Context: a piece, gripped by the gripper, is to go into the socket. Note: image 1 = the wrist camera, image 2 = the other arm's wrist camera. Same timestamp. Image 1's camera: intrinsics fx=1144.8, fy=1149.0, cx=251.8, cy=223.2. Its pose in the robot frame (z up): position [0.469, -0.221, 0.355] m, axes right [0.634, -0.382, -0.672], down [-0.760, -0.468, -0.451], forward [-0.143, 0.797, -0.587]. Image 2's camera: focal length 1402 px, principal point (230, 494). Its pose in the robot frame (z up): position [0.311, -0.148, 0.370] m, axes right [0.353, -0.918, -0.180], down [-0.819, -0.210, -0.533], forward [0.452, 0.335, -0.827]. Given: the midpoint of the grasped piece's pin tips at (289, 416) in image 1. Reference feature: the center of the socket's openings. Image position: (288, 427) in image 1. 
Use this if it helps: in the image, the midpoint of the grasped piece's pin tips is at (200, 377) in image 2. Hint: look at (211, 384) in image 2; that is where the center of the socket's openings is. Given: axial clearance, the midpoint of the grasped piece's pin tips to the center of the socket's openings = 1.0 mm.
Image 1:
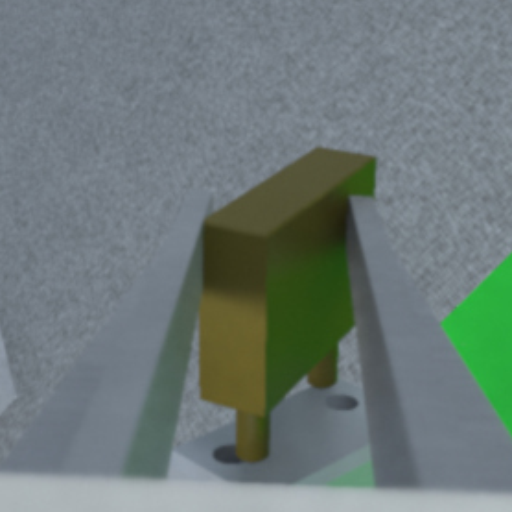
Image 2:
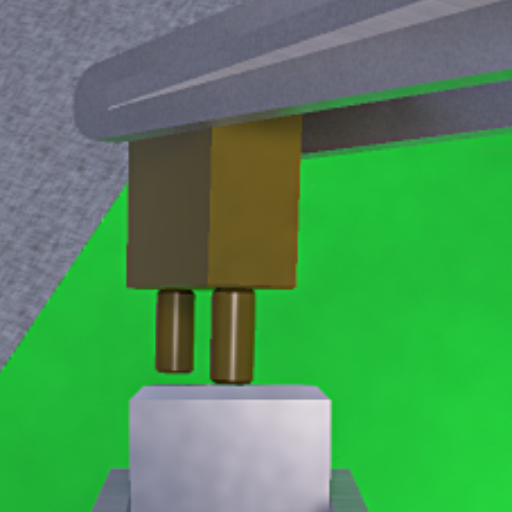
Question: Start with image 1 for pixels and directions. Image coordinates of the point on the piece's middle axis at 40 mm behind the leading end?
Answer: (293, 213)
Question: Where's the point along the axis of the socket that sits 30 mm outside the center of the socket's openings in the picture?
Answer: (293, 273)
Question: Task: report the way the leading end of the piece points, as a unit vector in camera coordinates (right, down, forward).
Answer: [-0.01, 0.93, 0.37]
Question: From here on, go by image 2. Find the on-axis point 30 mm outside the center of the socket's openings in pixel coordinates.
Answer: (210, 176)
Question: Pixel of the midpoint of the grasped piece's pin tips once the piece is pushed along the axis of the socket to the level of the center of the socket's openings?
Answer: (200, 384)
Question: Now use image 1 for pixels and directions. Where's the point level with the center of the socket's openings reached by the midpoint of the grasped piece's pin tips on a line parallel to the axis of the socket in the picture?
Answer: (288, 421)
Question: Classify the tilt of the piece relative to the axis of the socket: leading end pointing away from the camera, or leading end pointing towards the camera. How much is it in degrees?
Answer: Away, 3 deg
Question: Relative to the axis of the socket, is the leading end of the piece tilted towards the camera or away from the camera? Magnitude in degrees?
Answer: Away, 3 deg
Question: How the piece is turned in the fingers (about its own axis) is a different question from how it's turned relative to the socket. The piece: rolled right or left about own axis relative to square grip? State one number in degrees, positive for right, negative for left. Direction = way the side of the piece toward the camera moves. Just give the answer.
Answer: -26
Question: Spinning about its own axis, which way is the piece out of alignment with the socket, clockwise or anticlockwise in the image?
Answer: It's out anticlockwise.
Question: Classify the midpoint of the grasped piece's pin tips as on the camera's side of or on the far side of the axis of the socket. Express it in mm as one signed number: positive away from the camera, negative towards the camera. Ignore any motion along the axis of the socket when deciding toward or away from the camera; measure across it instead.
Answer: 2.2
